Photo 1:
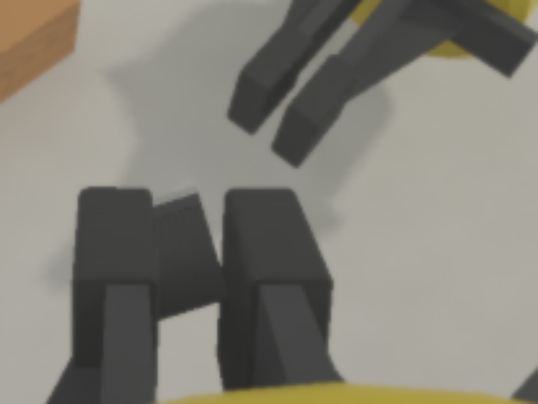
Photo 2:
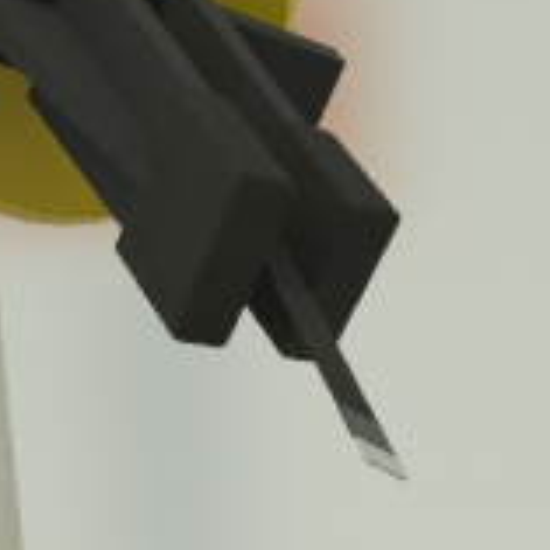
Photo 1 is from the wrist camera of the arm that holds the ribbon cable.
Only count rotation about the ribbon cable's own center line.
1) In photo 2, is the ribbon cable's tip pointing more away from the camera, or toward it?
toward
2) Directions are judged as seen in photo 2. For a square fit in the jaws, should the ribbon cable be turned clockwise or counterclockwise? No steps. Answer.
counterclockwise
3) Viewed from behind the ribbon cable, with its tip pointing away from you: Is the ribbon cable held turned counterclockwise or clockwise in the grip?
counterclockwise
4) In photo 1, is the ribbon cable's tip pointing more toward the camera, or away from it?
away
